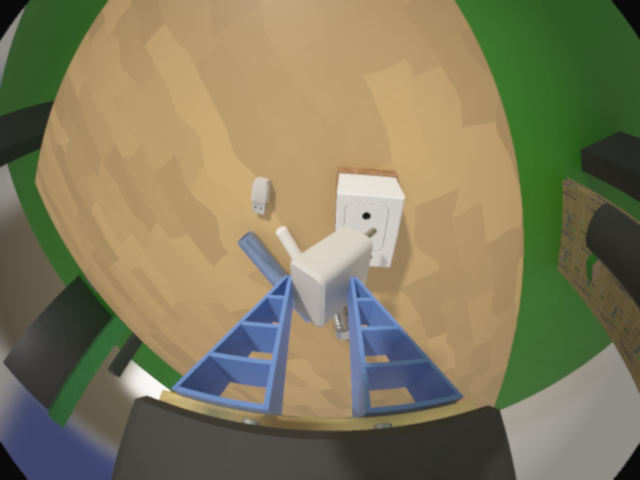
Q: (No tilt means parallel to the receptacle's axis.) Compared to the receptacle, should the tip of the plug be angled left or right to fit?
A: Left.
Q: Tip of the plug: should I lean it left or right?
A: Left.
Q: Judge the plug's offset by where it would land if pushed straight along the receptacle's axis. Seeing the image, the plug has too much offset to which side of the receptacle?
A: The right
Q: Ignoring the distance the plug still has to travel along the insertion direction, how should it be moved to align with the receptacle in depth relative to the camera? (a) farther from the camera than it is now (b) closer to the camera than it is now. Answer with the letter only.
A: a
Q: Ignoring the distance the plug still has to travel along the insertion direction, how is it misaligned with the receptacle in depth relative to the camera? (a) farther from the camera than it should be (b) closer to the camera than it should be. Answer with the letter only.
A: b
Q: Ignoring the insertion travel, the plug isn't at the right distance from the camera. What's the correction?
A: Move it farther from the camera.
